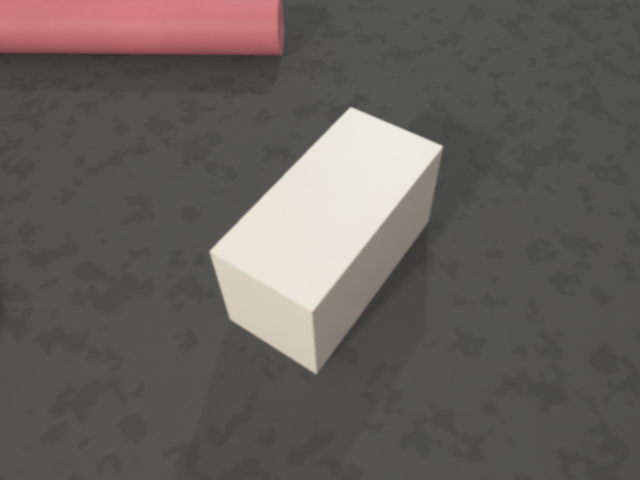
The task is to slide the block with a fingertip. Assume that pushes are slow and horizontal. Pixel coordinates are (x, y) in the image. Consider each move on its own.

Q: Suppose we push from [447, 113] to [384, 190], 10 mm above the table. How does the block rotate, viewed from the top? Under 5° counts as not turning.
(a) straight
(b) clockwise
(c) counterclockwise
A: a

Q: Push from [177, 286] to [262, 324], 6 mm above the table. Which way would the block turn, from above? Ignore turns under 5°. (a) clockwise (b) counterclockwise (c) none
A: b

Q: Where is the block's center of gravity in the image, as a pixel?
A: [334, 234]

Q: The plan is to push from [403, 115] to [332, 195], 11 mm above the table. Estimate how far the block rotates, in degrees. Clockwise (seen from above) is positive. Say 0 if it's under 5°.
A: -18

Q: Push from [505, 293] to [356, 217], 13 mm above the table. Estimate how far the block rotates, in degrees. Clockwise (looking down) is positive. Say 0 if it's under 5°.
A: -31

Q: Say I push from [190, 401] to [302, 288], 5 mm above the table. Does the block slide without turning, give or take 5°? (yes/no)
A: yes
